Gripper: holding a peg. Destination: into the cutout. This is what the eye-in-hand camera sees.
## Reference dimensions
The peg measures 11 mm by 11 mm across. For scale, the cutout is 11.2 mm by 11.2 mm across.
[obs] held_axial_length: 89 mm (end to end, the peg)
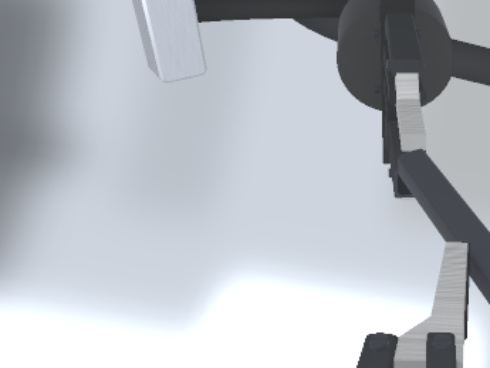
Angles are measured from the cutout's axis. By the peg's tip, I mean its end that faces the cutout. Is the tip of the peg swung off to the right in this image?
No.
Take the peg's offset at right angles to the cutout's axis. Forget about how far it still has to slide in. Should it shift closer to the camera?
No
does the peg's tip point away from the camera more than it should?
no
